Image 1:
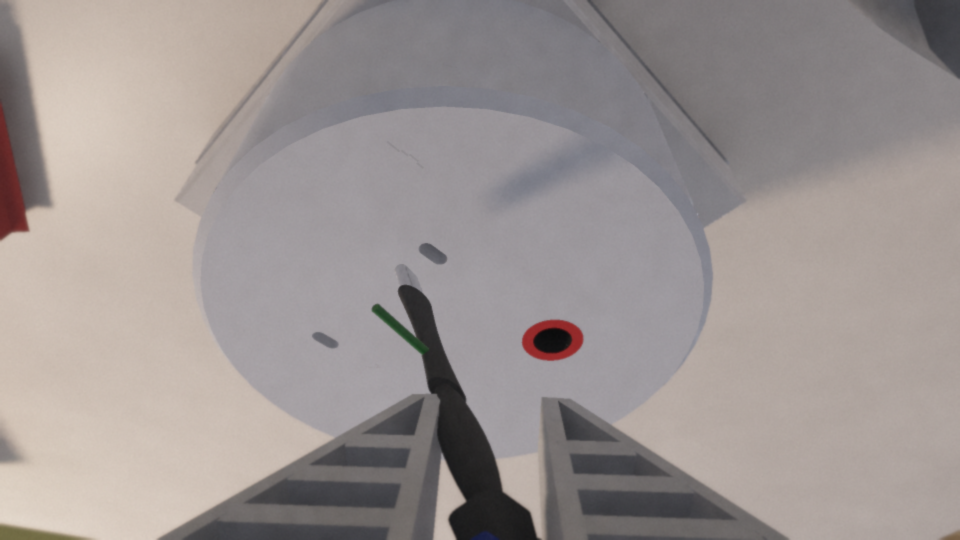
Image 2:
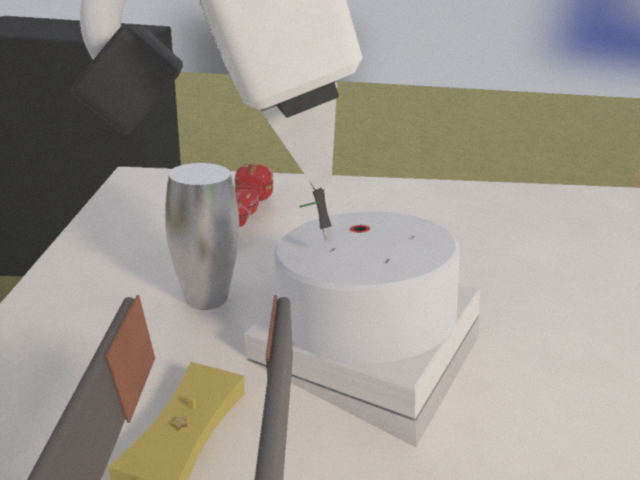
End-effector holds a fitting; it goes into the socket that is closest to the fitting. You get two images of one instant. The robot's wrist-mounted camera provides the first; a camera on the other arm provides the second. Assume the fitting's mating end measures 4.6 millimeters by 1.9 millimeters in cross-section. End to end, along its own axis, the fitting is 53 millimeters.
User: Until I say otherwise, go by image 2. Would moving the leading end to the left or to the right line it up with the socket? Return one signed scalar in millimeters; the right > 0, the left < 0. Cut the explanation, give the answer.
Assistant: +0.8
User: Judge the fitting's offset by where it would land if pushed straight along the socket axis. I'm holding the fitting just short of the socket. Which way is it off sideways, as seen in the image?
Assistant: Left.
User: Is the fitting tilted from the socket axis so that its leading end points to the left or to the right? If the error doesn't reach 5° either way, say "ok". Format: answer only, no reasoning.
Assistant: Right
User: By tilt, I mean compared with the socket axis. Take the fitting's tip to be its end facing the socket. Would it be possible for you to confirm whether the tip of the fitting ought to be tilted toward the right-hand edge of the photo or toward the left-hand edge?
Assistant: It ought to be tilted toward the left-hand edge.
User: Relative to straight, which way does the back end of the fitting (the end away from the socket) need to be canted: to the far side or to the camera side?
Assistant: Camera side
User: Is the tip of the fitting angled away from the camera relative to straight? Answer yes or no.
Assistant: no
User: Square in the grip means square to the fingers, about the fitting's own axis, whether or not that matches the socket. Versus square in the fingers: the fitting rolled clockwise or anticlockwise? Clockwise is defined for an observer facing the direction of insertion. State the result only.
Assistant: Anticlockwise
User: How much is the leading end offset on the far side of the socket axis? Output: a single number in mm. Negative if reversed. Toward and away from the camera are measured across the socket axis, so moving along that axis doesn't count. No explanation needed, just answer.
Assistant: -3.8
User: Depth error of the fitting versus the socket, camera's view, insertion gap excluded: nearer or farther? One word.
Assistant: nearer
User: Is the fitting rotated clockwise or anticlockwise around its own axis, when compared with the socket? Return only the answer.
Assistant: Clockwise
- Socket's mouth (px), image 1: [433, 254]
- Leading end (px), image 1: [406, 273]
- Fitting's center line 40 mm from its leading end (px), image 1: [489, 513]
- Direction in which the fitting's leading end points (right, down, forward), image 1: [-0.29, -0.58, 0.76]
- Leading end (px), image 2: [328, 241]
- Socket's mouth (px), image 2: [331, 250]
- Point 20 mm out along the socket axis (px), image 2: [328, 210]
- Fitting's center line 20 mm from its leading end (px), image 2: [319, 198]
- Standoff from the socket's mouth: 6.4 mm
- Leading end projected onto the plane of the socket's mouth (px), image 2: [329, 253]
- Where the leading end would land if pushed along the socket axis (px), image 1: [409, 246]
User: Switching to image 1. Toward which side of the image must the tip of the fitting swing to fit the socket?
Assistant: Right
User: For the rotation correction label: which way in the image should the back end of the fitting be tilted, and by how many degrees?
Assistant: Left, 16°
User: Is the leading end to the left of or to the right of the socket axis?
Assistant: Left
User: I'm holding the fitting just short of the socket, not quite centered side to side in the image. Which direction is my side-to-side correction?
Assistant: Rightward.
